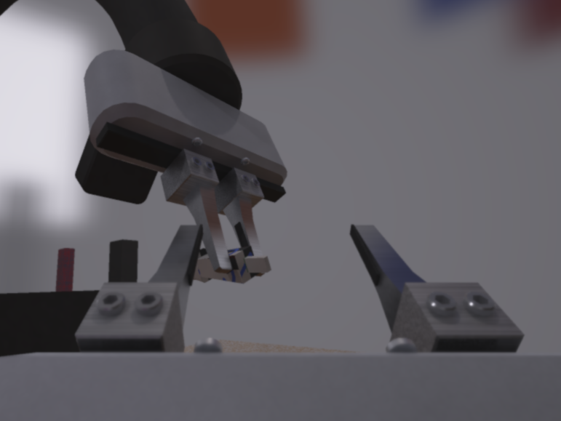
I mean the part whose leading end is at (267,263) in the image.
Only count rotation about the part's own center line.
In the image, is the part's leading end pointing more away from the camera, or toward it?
Toward
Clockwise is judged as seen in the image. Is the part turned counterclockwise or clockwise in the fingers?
Counterclockwise
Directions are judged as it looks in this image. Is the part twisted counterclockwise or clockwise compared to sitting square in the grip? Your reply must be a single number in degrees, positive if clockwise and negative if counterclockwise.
-28
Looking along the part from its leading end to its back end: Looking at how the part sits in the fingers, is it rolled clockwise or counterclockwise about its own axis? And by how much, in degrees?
Counterclockwise, 28 degrees
